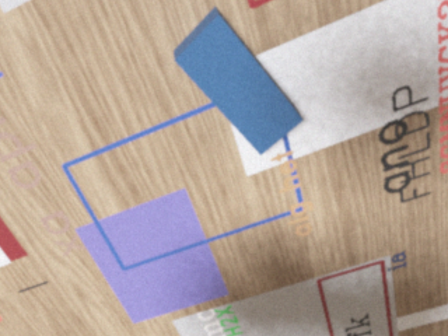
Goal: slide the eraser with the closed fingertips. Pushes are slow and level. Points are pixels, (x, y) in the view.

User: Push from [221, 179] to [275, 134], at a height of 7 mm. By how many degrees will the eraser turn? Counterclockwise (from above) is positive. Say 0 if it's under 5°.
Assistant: 18
